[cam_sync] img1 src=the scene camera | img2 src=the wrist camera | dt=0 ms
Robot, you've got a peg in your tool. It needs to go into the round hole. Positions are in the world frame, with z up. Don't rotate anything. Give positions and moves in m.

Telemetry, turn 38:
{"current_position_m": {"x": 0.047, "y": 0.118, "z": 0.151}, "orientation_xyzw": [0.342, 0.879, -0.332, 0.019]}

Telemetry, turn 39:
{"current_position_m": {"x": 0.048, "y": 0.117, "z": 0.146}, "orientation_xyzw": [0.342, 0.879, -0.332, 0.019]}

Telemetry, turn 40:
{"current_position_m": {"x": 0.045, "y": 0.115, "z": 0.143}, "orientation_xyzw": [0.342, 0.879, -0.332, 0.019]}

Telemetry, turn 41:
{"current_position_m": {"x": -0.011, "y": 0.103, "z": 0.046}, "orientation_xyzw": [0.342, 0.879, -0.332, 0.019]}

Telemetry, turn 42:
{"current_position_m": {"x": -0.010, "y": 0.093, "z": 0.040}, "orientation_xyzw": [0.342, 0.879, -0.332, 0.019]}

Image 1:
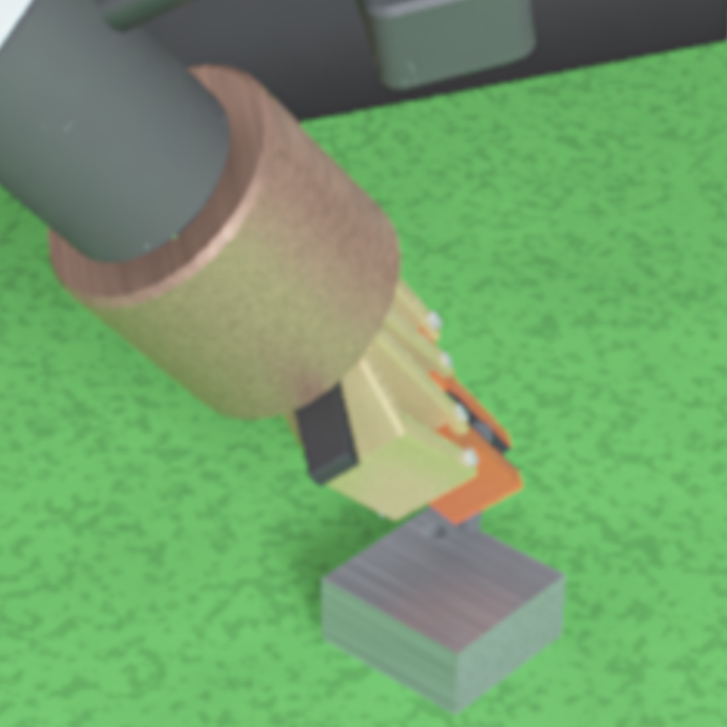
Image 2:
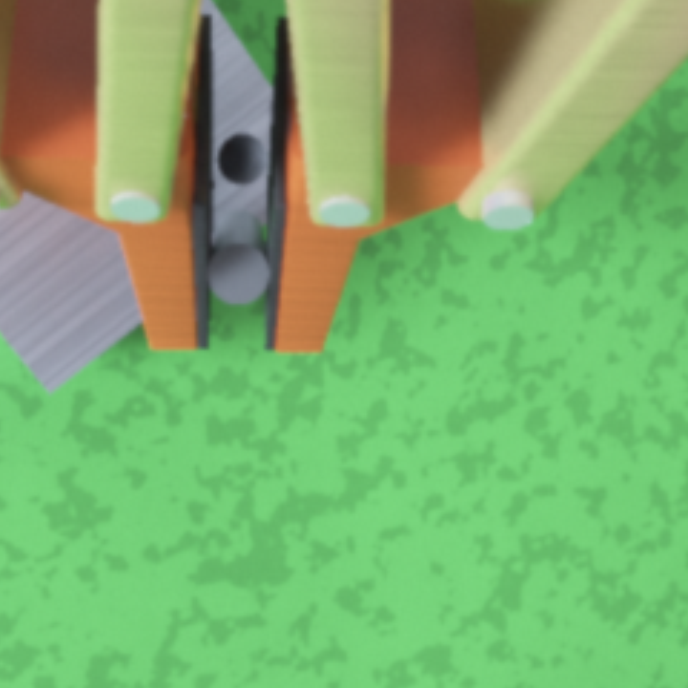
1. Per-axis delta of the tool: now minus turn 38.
{"x": -0.057, "y": -0.025, "z": -0.111}
